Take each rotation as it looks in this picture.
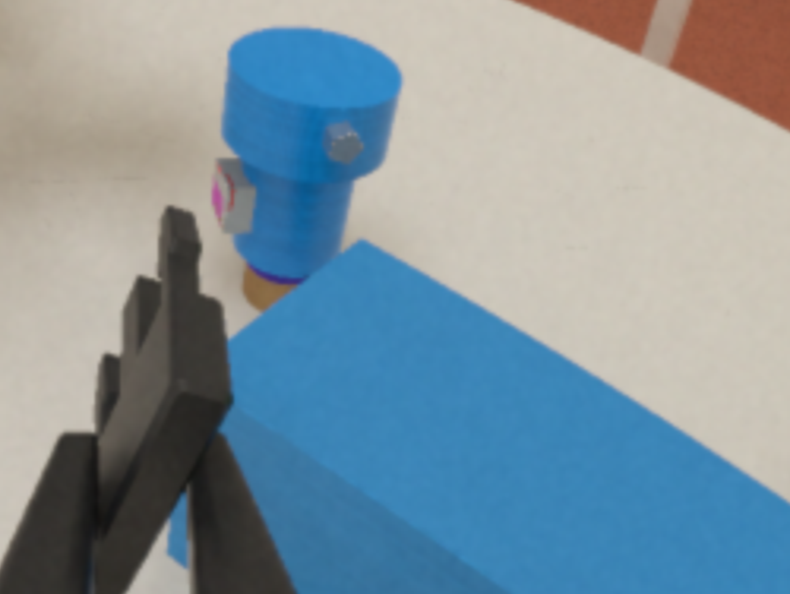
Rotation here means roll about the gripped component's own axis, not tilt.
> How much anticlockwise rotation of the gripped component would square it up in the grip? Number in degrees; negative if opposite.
20

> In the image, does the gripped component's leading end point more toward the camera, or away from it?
away
